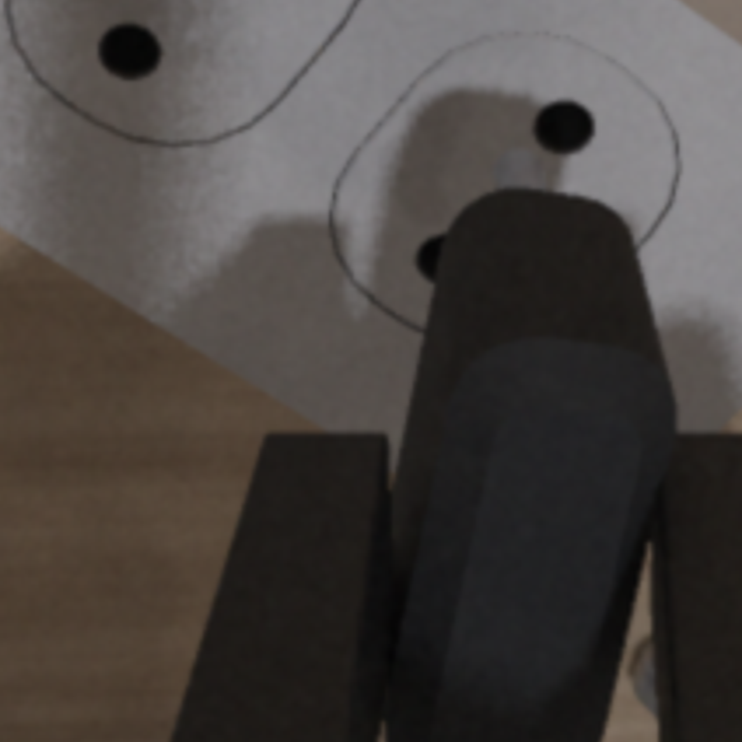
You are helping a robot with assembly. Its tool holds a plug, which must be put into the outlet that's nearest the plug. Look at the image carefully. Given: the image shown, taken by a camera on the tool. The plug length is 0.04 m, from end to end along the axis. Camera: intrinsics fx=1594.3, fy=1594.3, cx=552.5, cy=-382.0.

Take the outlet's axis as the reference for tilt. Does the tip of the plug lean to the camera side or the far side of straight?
It leans to the far side, by 6°.

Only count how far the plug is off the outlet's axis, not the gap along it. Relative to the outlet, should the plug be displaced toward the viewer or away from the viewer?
Away from the viewer

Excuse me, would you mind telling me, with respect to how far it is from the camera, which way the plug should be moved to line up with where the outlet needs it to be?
Farther from the camera

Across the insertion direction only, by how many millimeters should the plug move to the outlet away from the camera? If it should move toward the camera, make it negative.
+2.0 mm

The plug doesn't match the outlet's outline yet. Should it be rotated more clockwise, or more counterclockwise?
It should be rotated more clockwise.

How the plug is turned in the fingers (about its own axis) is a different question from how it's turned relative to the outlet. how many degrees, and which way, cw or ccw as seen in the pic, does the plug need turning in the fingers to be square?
12° ccw

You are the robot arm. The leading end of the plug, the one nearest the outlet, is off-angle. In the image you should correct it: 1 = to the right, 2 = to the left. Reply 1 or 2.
1

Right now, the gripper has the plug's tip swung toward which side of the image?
Left

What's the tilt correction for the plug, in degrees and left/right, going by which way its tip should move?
4° right
